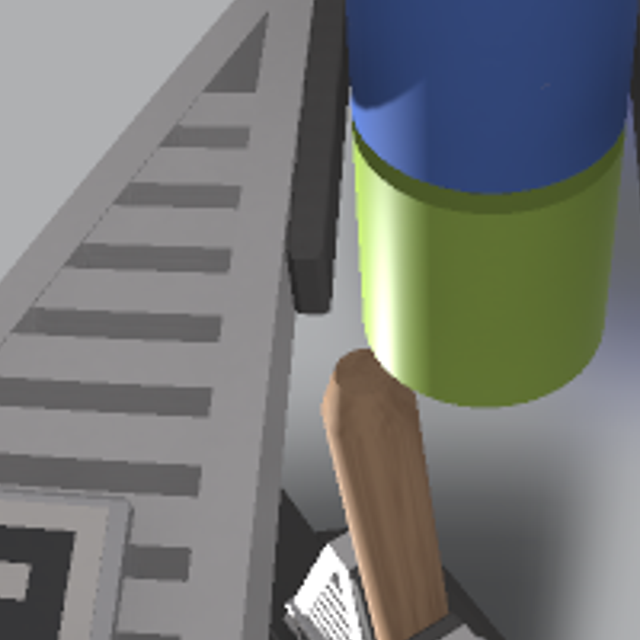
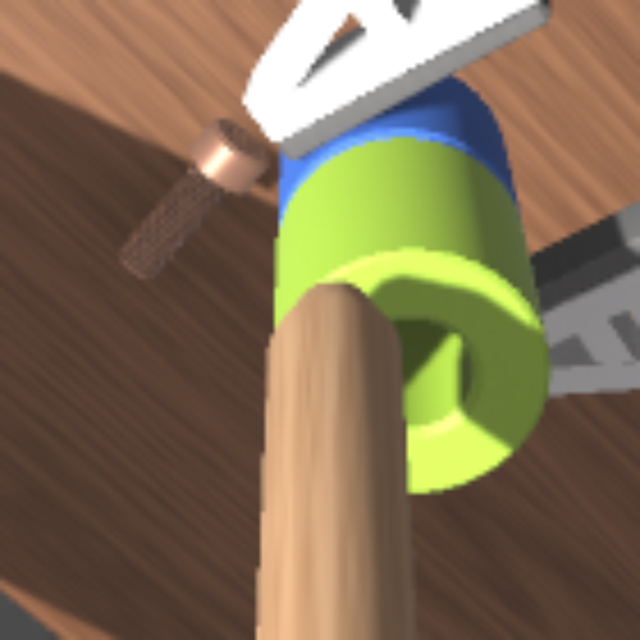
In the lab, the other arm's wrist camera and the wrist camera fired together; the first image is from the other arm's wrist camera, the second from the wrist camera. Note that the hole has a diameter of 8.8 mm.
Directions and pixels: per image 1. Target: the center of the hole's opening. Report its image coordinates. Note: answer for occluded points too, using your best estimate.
x=484, y=316
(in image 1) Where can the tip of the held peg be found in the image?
x=362, y=371
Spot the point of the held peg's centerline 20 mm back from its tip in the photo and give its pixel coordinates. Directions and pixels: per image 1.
x=386, y=493
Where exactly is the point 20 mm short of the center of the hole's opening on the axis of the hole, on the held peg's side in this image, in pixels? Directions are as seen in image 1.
x=480, y=458
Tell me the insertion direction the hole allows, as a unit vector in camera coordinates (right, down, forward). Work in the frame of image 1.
[0.01, -0.81, -0.59]
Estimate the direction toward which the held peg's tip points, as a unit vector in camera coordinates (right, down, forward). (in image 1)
[-0.05, -0.78, -0.63]
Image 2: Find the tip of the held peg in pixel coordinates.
x=334, y=313
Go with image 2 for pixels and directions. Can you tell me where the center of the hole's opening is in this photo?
x=411, y=378
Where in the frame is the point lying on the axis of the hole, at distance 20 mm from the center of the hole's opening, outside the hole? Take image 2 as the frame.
x=424, y=529
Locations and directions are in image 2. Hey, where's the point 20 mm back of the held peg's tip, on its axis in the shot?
x=336, y=491
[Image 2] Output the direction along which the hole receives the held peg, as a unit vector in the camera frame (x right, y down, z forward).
[0.00, -0.65, 0.76]
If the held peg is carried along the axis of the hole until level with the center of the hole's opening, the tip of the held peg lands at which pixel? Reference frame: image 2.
x=334, y=267
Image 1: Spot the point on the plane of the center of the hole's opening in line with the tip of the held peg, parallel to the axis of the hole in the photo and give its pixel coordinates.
x=359, y=317
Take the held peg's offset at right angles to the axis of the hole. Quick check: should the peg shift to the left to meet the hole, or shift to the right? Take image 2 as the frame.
It should shift to the right.
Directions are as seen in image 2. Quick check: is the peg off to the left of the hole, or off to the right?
It's off to the left.
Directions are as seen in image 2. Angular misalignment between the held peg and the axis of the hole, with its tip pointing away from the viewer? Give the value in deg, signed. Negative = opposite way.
-5
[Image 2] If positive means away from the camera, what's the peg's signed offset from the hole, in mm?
-9.0 mm
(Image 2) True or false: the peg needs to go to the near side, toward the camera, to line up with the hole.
False
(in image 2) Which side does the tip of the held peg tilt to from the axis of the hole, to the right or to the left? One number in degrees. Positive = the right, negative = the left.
0
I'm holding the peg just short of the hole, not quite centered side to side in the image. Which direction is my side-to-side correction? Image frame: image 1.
Rightward.
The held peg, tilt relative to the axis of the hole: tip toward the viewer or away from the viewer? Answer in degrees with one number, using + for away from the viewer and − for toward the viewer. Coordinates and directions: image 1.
-3
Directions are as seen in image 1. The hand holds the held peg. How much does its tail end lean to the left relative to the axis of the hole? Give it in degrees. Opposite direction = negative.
-4
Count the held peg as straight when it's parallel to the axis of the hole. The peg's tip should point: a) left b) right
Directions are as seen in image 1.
b
